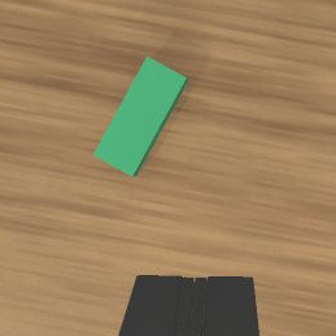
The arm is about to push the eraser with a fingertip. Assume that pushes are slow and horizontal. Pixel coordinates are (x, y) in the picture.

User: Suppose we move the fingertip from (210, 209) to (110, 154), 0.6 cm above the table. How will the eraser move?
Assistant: It slides, and turns clockwise by about 45° (seen from above).
